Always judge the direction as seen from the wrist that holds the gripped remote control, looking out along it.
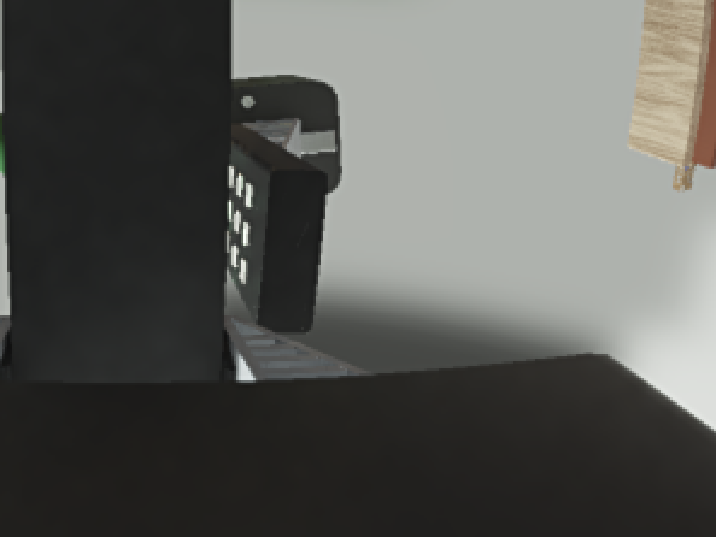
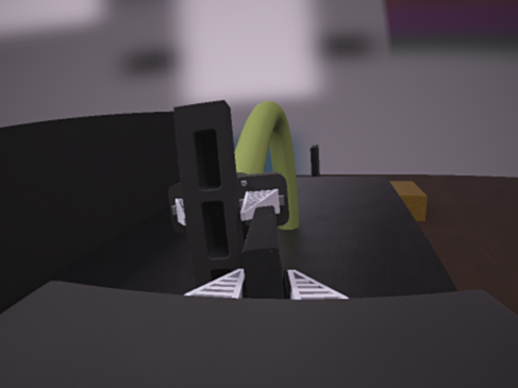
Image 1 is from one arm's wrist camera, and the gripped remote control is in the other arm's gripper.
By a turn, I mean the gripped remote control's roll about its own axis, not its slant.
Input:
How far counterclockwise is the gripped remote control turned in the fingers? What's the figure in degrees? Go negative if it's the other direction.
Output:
8
